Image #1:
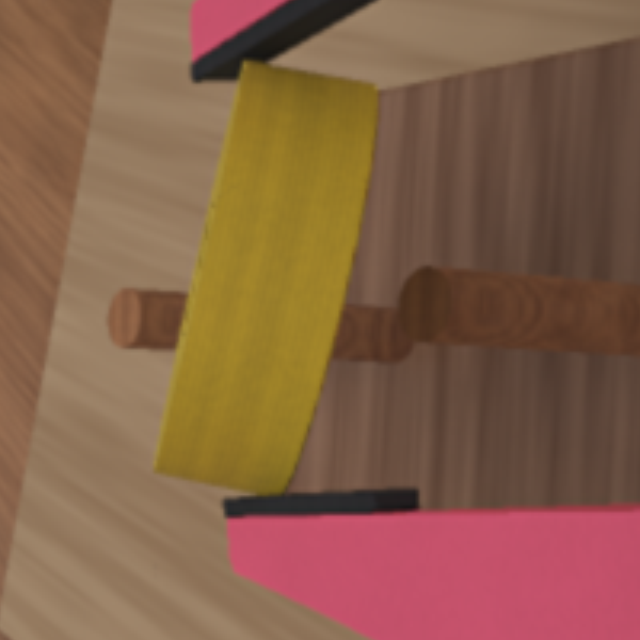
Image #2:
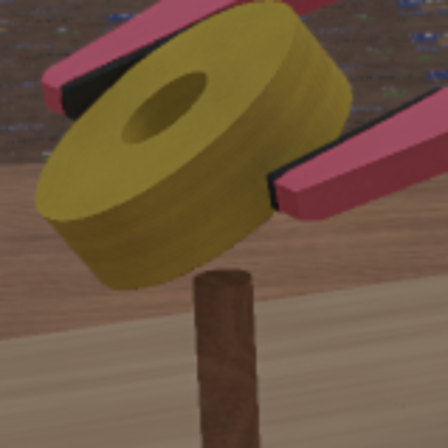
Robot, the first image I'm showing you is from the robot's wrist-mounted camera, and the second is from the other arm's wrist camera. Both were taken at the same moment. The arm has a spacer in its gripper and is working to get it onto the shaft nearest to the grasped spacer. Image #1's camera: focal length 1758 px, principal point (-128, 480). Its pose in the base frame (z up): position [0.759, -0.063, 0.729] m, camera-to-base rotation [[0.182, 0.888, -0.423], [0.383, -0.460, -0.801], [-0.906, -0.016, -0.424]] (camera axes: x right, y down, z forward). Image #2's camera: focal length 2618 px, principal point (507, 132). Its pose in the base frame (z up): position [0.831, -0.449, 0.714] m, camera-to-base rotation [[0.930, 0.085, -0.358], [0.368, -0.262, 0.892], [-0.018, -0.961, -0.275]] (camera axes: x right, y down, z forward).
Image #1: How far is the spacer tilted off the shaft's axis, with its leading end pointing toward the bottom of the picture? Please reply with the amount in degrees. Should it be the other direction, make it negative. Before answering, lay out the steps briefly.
Leading end at (325, 294)
10 mm back along its center line: (220, 274)
If it were straight, that would be at (238, 288)
The difference has a component of 13.0 px toward the top of the picture
At about 10.74 px/mm, that's 13.0 / 10.74 = 1.2 mm
Its tail end leans asin(1.2 / 10) = 7° that way, so its leading end points toward the bottom of the picture
Final answer: 7

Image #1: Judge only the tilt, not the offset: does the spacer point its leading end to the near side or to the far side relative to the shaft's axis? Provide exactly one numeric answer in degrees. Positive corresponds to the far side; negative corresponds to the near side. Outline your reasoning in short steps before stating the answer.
If it were straight, the spacer would be seen about 51° from end-on
It's seen about 85° from end-on
Its tail end leans 85 - 51 = 34° to the far side, so its leading end points to the near side
Final answer: -34
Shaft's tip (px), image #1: (424, 304)
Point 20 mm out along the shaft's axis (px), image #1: (259, 291)
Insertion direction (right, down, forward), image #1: [0.91, 0.02, 0.42]
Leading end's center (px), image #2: (222, 178)
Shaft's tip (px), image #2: (222, 278)
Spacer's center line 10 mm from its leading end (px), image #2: (174, 120)
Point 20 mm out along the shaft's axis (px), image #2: (214, 125)
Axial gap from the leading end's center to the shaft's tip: 13.0 mm
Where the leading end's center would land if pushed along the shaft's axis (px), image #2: (227, 276)
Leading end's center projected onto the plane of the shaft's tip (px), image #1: (430, 302)
